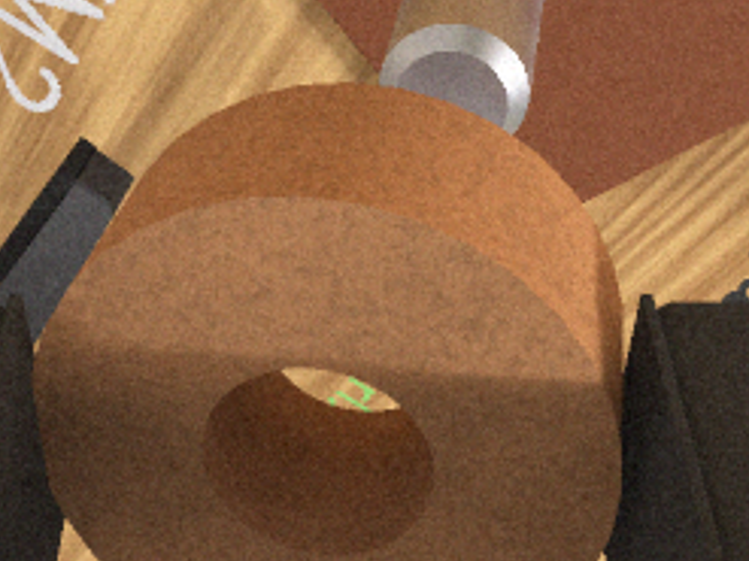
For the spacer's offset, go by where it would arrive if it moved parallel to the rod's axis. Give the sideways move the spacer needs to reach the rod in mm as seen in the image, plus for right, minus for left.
+4 mm
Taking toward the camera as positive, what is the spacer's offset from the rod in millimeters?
-2 mm
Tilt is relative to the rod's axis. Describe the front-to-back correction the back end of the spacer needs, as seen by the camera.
Leaning away from the camera
